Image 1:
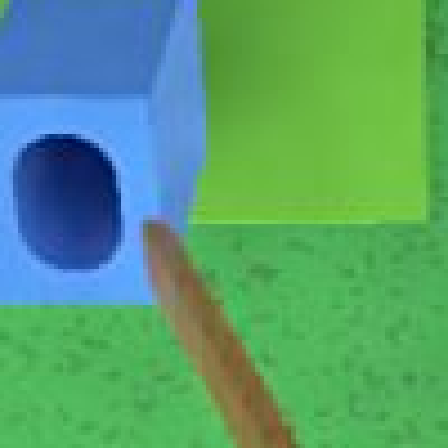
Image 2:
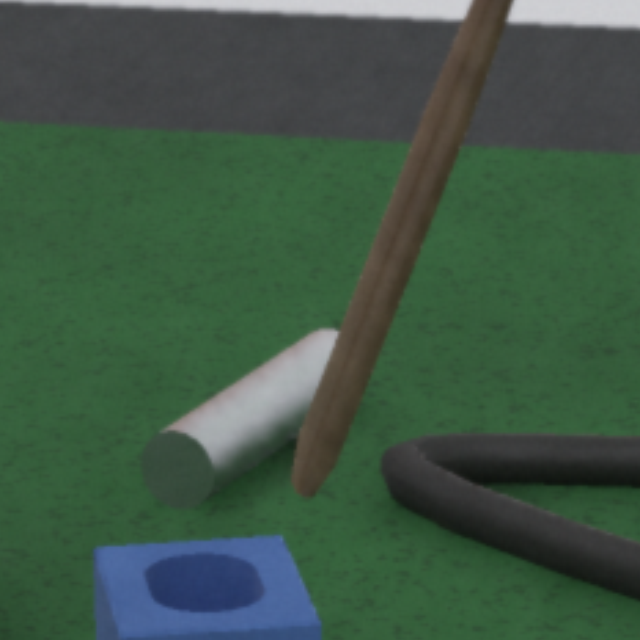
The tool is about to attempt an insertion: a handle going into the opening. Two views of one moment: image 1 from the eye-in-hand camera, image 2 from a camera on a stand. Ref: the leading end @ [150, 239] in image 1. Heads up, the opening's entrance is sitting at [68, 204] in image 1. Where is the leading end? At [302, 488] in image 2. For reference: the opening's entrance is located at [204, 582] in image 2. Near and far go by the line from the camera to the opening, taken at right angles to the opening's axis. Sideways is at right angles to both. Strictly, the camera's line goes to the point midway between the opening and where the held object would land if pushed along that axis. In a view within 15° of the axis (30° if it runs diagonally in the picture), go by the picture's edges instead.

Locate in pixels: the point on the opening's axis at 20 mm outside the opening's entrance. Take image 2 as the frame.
[199, 379]
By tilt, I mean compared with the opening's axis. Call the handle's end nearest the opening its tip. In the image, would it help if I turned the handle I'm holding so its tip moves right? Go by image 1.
Yes
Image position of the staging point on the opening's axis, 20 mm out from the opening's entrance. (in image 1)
[34, 302]
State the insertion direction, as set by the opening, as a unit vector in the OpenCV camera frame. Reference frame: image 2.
[0.02, 0.93, 0.36]
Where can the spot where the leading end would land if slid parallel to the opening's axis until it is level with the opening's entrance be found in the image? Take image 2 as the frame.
[303, 574]
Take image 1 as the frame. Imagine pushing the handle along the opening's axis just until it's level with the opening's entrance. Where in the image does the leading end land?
[161, 200]
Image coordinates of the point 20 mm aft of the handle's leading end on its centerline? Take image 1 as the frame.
[206, 336]
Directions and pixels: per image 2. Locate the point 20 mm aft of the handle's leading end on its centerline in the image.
[378, 293]
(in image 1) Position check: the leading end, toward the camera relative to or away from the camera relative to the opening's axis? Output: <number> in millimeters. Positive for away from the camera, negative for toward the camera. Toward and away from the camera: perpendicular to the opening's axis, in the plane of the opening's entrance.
-3.7
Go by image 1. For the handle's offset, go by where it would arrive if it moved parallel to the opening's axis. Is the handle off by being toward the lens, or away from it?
Toward the lens, 3.7 mm.
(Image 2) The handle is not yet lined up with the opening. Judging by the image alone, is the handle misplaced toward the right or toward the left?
Toward the right
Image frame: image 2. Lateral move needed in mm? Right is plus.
-9.4 mm
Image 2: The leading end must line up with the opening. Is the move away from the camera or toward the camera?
toward
